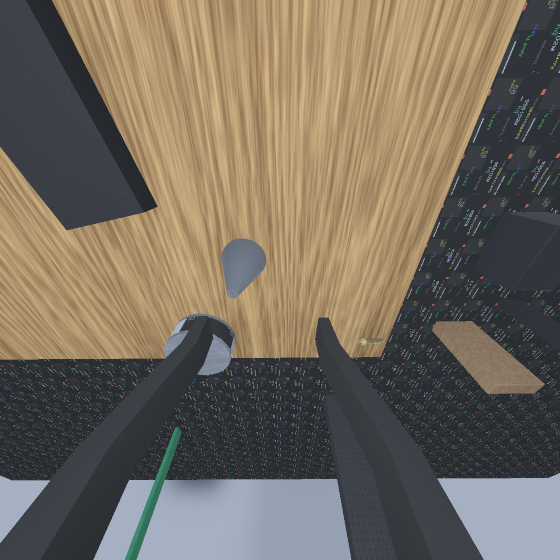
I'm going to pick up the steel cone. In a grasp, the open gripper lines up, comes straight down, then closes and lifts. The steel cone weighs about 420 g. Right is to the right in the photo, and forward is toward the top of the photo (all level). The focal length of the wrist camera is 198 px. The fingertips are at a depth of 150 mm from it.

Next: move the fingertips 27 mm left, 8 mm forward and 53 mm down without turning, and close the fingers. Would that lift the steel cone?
Yes.

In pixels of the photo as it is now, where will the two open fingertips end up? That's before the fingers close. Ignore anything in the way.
[197, 281] and [280, 282]
